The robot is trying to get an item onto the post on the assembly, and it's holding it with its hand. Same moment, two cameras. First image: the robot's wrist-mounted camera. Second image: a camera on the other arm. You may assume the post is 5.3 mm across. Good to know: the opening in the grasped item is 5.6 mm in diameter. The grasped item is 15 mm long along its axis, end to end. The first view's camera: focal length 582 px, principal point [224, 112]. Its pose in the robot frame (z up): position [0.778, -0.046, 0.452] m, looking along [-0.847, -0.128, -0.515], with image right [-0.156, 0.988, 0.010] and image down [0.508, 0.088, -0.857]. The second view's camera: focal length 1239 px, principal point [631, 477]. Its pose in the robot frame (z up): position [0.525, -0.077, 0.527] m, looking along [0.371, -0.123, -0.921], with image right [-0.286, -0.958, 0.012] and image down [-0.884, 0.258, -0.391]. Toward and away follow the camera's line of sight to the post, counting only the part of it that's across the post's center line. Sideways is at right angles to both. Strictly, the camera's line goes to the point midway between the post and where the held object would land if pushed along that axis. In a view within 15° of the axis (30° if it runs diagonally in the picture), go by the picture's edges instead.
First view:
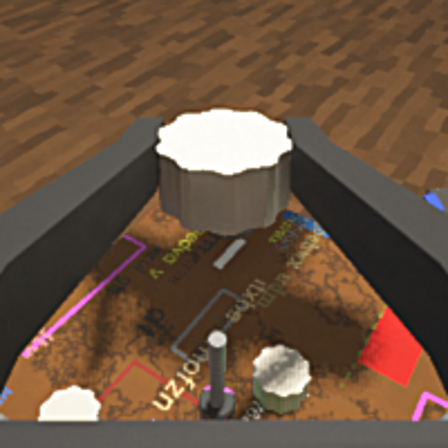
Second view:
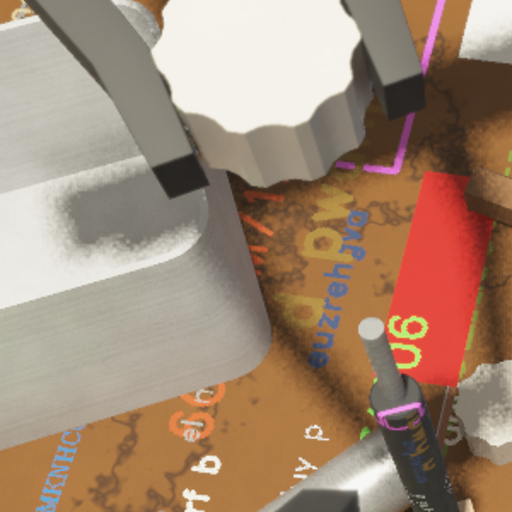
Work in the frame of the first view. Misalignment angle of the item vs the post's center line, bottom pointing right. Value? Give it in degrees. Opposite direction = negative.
1
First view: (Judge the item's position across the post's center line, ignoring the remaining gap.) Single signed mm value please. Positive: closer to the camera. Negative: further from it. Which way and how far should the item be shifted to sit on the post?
-7.7
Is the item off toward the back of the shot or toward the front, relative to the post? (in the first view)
Toward the front
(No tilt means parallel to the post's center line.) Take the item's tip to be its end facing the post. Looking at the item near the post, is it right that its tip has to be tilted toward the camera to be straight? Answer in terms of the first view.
No
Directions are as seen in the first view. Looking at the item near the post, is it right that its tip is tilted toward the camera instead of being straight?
Yes
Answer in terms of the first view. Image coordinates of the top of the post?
[217, 339]
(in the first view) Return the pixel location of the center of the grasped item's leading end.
[224, 195]
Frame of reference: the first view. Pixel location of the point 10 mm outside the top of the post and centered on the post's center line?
[217, 317]
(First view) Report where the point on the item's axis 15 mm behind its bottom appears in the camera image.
[224, 139]
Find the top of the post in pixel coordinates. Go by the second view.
[371, 328]
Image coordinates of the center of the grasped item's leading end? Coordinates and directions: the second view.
[277, 104]
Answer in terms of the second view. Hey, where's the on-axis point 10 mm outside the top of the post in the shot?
[362, 303]
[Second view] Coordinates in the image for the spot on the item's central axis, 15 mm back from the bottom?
[257, 46]
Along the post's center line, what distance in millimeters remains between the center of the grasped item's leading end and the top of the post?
62.0 mm
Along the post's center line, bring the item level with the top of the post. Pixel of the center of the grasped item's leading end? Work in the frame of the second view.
[351, 301]
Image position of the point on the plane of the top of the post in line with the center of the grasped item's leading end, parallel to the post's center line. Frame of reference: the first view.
[221, 361]
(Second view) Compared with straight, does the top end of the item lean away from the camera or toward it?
toward
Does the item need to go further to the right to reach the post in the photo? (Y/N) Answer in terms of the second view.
Y
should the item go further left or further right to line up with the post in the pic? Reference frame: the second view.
further right
